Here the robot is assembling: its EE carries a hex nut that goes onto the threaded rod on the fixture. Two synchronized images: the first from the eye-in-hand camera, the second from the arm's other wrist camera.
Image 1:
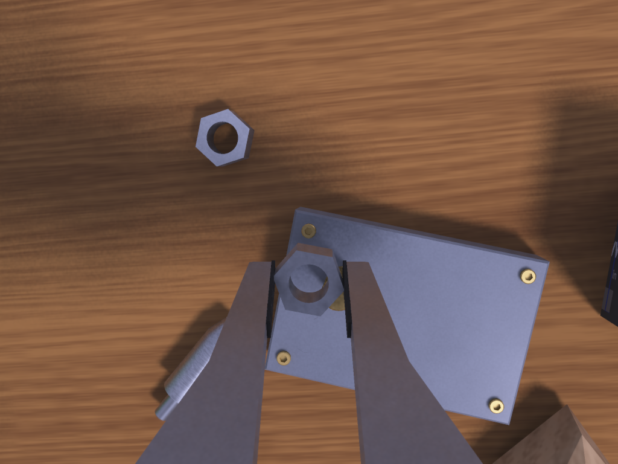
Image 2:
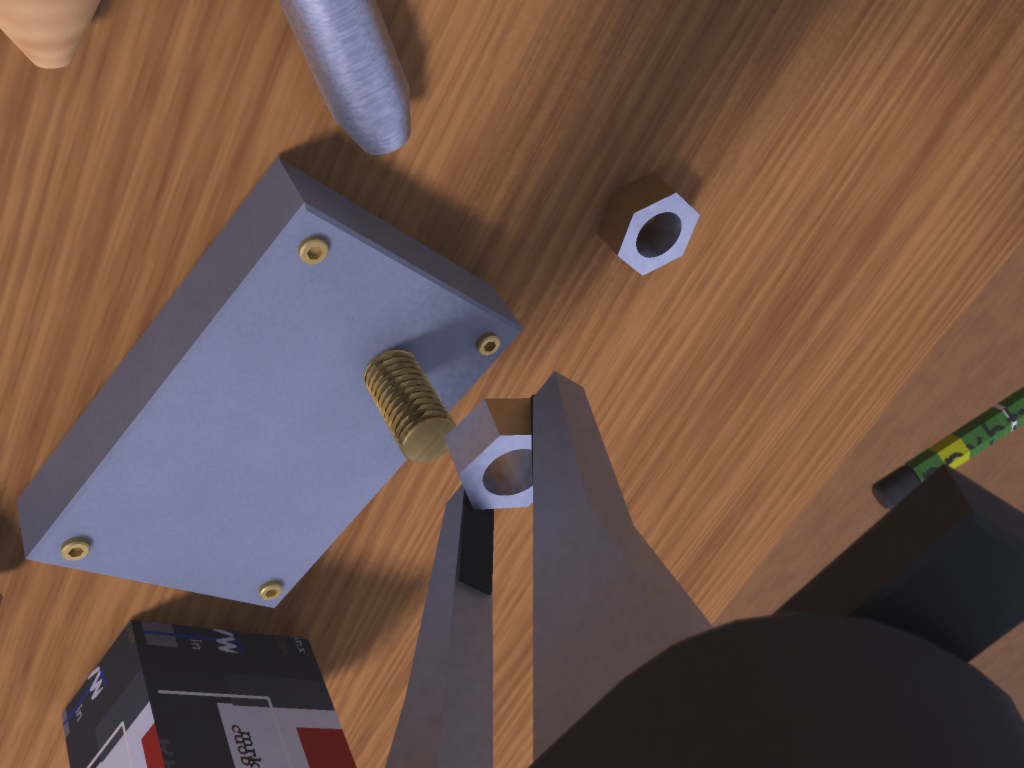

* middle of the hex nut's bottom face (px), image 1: (309, 274)
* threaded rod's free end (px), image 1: (338, 294)
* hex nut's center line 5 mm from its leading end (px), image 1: (309, 279)
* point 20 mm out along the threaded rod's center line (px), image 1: (334, 311)
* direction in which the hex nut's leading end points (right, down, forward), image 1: [0.03, -0.21, 0.98]
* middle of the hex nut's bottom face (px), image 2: (498, 434)
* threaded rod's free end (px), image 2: (430, 441)
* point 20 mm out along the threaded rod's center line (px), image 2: (481, 530)
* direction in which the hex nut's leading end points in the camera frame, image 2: [-0.31, -0.65, 0.69]
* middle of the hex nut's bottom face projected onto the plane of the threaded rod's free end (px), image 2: (483, 412)
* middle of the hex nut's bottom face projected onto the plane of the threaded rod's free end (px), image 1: (311, 270)
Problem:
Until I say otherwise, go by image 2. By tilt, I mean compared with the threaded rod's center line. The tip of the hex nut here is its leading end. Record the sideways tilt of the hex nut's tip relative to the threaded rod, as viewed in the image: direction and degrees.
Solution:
Right, 7°
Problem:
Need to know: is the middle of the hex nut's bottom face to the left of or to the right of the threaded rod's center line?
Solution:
right
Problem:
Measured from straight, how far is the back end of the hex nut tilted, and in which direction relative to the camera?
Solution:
3°, toward the camera
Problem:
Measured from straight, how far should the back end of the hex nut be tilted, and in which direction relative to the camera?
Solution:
3°, away from the camera
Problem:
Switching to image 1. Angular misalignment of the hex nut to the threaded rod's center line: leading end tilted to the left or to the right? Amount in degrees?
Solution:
left, 4°
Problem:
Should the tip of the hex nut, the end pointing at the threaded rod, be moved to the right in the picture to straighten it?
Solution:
Yes
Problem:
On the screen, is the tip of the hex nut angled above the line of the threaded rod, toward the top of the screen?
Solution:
Yes
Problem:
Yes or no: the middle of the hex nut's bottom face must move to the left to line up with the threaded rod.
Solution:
no
